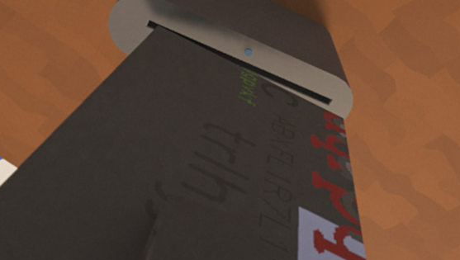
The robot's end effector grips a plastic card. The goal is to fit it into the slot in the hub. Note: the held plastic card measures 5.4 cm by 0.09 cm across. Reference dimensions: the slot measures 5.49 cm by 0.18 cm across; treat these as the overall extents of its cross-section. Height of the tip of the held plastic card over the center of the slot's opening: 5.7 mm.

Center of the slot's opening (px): (241, 63)
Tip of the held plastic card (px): (250, 73)
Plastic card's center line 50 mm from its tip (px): (219, 185)
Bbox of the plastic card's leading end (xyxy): [162, 27, 338, 118]
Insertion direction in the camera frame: [0.07, -0.50, 0.86]
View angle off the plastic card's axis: 23 deg
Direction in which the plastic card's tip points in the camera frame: [0.18, -0.41, 0.90]
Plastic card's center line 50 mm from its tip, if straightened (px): (251, 211)
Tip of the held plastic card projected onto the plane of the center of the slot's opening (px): (250, 63)
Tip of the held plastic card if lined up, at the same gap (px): (241, 73)

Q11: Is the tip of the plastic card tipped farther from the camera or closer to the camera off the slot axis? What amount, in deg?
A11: Farther, 6 deg

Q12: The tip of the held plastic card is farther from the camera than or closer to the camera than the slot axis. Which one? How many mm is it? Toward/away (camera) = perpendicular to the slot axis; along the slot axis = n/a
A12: 0 mm

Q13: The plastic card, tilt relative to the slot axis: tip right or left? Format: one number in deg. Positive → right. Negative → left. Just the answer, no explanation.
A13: 6

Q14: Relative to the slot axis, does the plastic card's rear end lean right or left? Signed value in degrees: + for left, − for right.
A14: 6
